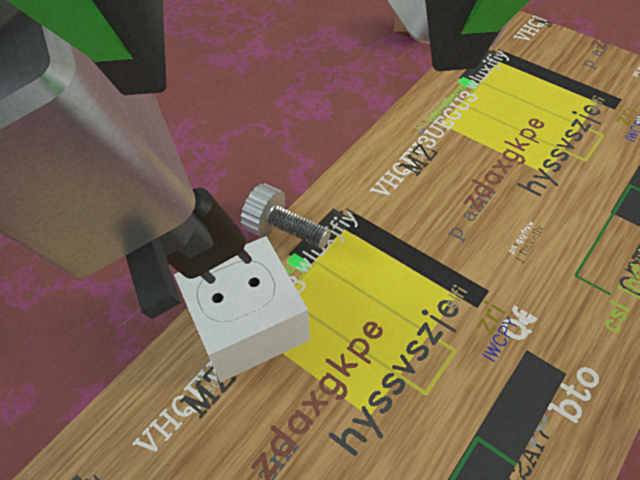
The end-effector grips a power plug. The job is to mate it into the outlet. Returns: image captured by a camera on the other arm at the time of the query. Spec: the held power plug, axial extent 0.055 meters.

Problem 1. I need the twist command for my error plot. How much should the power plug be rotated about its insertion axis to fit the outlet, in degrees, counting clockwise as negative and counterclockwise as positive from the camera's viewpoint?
4°
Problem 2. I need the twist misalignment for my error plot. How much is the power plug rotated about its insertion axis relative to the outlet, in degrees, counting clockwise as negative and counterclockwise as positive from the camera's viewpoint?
-4°
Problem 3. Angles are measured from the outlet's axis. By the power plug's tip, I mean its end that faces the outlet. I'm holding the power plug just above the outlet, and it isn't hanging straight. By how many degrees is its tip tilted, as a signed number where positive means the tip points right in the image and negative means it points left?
17°
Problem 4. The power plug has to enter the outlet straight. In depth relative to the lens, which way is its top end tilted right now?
Toward the lens
